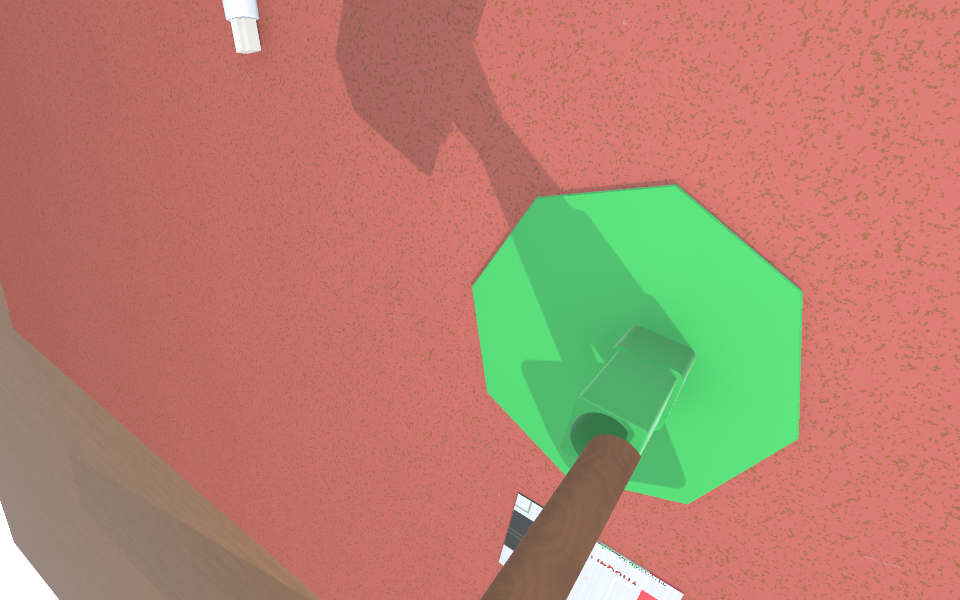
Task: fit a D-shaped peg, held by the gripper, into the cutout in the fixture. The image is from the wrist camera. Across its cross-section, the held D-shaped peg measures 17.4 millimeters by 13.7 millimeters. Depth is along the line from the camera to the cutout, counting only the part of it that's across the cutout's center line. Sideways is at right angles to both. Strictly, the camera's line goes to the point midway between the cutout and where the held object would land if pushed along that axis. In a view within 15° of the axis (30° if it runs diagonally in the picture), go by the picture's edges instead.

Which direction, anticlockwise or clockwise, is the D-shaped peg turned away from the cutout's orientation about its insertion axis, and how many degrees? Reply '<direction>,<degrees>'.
clockwise,12

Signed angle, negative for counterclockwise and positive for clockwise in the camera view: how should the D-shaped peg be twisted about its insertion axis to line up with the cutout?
-12°

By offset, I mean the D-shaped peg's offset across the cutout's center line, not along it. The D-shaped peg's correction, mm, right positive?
-5.9 mm

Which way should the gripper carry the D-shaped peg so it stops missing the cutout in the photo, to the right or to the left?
It should carry it to the left.

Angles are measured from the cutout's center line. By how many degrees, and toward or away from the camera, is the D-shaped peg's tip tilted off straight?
4 degrees, toward the camera.

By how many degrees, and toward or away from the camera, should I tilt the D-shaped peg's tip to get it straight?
4 degrees, away from the camera.

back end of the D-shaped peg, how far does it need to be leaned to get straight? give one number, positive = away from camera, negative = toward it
-4°
